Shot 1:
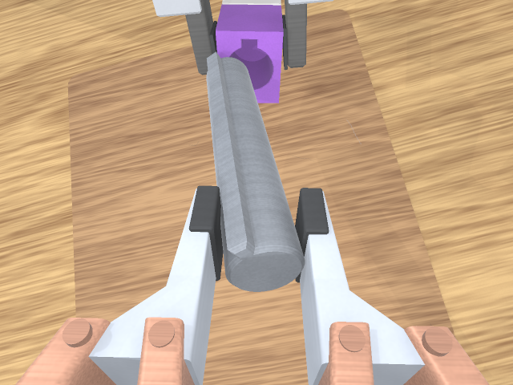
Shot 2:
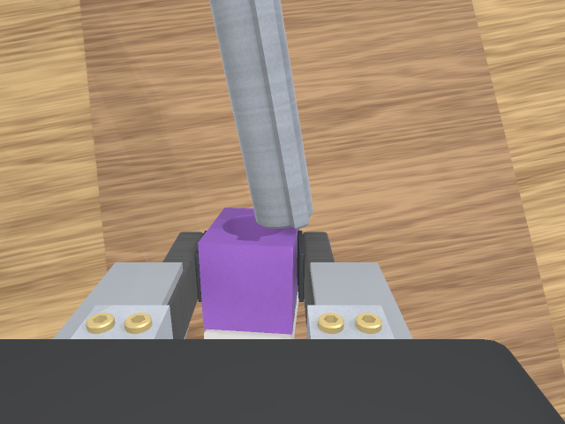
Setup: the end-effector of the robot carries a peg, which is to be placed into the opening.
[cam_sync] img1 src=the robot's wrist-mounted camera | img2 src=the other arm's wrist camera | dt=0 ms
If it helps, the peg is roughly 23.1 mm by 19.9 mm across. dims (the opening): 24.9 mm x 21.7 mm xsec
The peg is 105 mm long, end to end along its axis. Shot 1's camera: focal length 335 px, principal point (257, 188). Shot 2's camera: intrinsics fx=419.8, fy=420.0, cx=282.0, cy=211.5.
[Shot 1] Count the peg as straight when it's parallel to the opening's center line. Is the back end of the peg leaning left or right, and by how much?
Right, 9°
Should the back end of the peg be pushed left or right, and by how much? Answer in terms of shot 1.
Left, 9°
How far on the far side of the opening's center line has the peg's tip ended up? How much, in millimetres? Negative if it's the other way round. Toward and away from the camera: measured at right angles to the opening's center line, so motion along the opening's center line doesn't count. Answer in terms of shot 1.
4.0
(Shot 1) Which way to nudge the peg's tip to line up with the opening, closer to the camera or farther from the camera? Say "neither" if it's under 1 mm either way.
Closer
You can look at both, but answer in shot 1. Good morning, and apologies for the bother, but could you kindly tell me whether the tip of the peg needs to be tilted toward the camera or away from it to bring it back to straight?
Toward
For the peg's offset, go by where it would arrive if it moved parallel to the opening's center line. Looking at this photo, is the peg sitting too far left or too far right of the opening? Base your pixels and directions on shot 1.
It's sitting too far left.
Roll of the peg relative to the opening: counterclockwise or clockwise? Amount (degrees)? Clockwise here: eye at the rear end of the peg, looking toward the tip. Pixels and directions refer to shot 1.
30° counterclockwise
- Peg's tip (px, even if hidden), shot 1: (227, 77)
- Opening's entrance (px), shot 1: (249, 70)
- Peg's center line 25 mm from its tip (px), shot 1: (233, 104)
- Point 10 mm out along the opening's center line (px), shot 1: (249, 81)
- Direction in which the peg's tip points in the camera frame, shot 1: [-0.15, -0.69, 0.71]
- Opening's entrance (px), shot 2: (254, 224)
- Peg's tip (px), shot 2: (285, 217)
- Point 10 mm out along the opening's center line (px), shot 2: (254, 196)
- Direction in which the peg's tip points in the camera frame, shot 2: [0.17, 0.92, 0.35]
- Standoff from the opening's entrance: 1.9 mm
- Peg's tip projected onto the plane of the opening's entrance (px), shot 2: (285, 223)
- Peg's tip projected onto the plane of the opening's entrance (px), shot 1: (228, 75)
